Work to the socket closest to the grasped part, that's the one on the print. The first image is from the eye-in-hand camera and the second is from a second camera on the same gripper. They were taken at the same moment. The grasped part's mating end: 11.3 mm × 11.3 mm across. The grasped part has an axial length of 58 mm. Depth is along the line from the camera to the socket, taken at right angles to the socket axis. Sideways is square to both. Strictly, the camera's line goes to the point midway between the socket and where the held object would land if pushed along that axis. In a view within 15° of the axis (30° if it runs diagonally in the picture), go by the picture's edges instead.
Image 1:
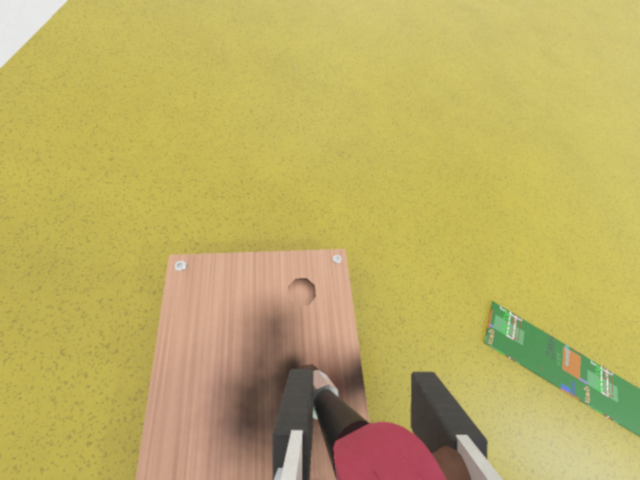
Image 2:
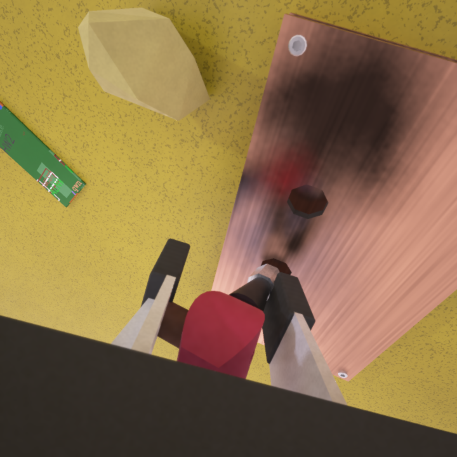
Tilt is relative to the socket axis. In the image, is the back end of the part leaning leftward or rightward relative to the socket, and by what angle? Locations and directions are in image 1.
Rightward, 2°

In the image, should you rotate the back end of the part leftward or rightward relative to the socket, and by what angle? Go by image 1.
Leftward, 2°

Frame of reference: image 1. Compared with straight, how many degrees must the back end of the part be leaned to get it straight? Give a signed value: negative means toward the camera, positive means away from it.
-21°

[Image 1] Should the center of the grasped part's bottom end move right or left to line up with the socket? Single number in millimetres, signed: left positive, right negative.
+1.5

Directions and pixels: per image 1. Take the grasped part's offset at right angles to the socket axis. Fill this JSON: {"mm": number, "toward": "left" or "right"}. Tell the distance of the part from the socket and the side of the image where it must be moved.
{"mm": 1.5, "toward": "left"}
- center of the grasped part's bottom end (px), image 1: (313, 385)
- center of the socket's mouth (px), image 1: (307, 382)
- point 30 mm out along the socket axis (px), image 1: (320, 409)
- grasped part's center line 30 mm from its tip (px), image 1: (353, 449)
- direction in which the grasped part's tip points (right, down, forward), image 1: [-0.39, 0.04, 0.92]
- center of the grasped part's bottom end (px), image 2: (269, 277)
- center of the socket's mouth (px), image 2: (275, 270)
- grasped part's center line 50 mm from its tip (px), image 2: (211, 353)
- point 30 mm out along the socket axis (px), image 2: (257, 330)
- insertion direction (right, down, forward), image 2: [0.32, -0.57, 0.76]
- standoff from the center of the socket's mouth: 4.8 mm
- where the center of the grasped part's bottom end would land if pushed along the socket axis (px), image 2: (271, 269)
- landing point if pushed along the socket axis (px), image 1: (311, 381)
